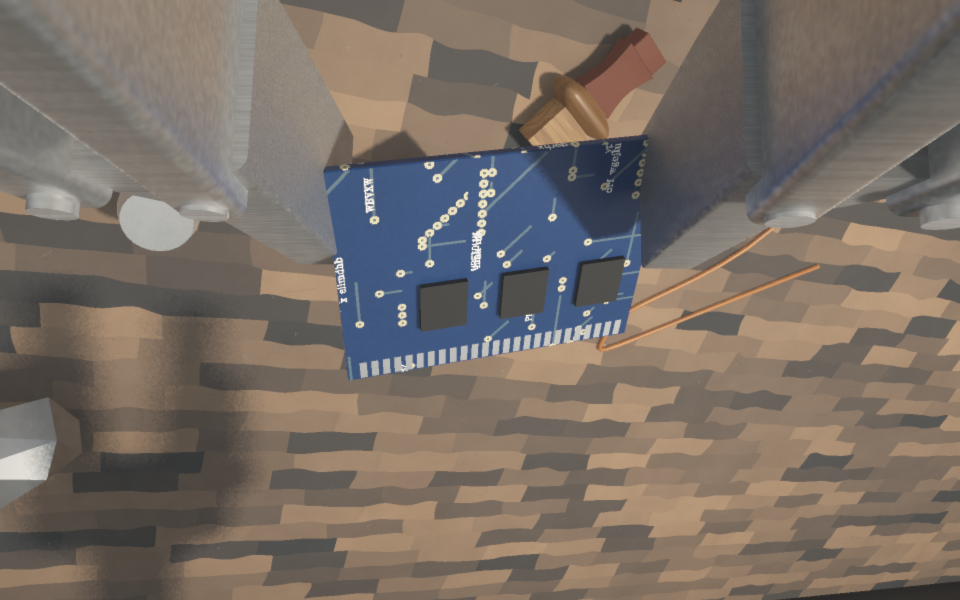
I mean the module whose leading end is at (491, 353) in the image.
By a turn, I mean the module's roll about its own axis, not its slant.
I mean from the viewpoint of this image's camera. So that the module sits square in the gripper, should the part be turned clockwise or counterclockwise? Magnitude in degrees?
Clockwise, 17°
